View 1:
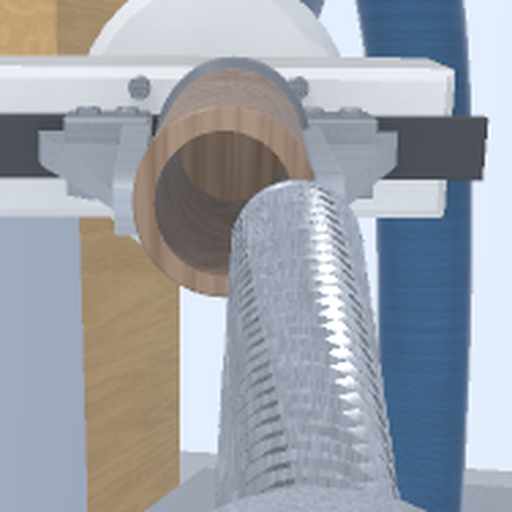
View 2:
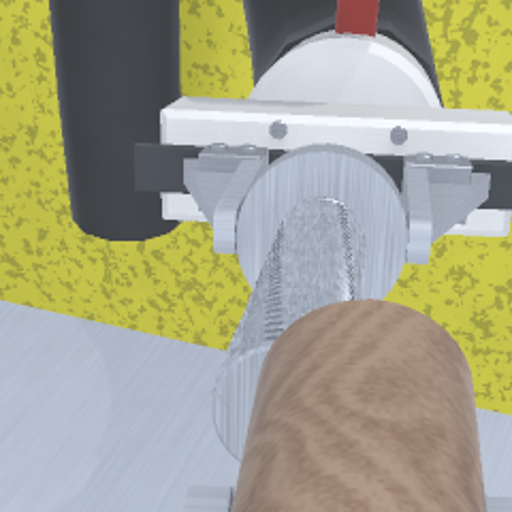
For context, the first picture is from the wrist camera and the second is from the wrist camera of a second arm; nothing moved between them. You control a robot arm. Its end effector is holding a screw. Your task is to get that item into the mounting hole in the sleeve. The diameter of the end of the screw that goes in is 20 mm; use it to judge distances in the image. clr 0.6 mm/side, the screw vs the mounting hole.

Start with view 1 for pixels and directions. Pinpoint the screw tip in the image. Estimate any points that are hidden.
(296, 241)

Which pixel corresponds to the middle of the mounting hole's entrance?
(224, 204)

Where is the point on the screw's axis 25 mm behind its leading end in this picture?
(298, 309)

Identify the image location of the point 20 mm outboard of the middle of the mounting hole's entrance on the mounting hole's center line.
(221, 228)

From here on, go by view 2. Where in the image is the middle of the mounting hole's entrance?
(364, 396)

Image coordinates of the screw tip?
(281, 413)

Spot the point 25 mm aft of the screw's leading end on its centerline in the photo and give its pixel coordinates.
(294, 355)

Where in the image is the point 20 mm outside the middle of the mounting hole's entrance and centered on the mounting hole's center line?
(368, 324)

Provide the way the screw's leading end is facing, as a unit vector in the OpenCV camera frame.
[-0.09, 0.44, -0.89]

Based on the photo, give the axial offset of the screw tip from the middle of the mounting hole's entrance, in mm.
2

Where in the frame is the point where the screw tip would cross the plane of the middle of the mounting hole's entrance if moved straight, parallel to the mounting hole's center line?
(279, 422)

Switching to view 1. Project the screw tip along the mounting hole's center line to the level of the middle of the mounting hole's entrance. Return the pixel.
(295, 239)

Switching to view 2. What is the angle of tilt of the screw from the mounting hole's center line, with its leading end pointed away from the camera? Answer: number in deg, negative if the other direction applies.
-10.5

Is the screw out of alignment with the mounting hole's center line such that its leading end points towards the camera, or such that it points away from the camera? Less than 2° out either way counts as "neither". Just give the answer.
towards

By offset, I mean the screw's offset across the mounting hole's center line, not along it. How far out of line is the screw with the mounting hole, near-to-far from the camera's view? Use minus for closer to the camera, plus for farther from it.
+5 mm

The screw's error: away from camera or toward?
Away from the camera.

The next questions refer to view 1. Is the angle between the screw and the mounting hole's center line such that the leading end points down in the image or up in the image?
up
